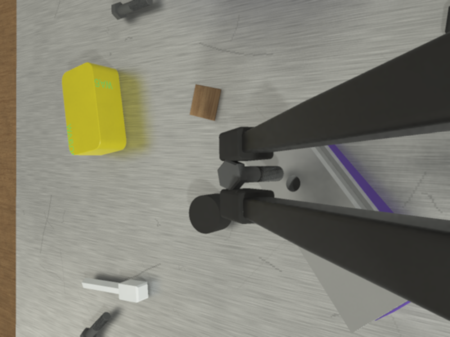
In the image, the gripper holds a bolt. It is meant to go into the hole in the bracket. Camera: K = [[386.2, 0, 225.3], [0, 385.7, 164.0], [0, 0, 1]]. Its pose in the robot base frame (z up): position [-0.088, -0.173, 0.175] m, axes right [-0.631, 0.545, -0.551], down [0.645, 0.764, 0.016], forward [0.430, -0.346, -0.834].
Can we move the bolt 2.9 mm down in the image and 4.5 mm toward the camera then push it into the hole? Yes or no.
No. Tilt the bolt's tail end 7° up in the image, pivoting on its tip. Then make that move, and push it straight in.
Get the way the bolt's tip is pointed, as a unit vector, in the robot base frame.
[-0.10, 0.11, -0.99]
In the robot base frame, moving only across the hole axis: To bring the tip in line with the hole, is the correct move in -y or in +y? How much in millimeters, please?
5.2 mm +y
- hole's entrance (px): [293, 183]
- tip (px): [277, 173]
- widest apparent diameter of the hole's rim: 16 px
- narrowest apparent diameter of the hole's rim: 14 px
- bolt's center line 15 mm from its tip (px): [254, 174]
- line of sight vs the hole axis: 30°
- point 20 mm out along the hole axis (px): [264, 179]
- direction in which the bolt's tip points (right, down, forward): [0.67, 0.00, 0.74]
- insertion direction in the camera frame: [0.64, 0.12, 0.76]
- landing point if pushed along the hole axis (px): [284, 174]
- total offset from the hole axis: 5.3 mm
